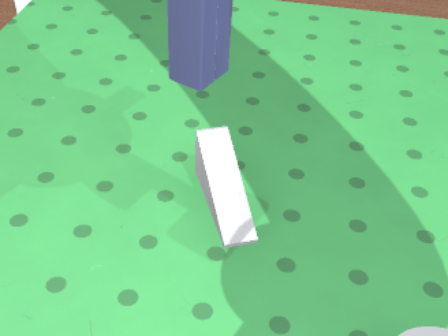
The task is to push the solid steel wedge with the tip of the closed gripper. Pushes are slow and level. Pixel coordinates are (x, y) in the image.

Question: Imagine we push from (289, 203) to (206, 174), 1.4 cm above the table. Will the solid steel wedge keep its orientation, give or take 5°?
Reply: No
